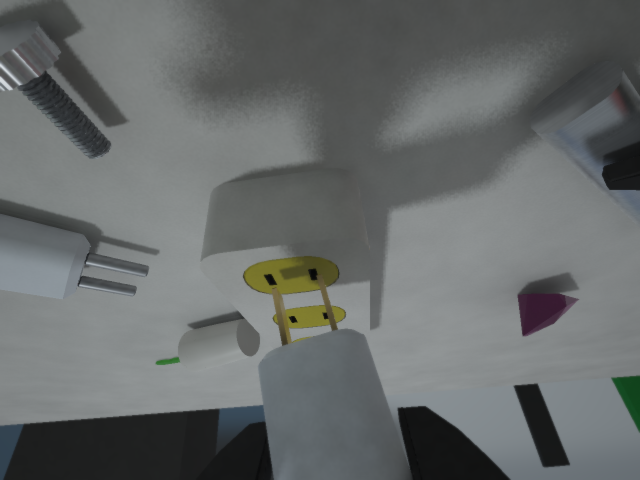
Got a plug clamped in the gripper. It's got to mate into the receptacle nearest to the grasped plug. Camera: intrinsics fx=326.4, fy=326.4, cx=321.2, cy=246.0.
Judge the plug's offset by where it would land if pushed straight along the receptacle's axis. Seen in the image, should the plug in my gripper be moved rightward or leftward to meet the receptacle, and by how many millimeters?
Leftward, 2 mm

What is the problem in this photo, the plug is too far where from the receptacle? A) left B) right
B

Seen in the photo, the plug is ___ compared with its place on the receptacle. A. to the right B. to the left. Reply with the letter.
A

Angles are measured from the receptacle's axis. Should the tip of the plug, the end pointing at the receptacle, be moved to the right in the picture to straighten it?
Yes

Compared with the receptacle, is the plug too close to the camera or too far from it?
Too close
